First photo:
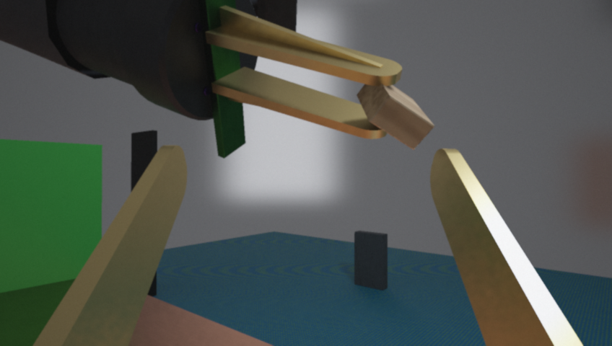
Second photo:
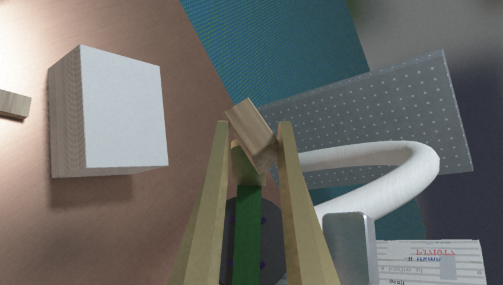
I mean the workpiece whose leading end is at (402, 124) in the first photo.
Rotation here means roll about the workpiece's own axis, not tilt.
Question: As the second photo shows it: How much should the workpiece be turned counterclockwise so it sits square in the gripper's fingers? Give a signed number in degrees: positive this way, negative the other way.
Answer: -32
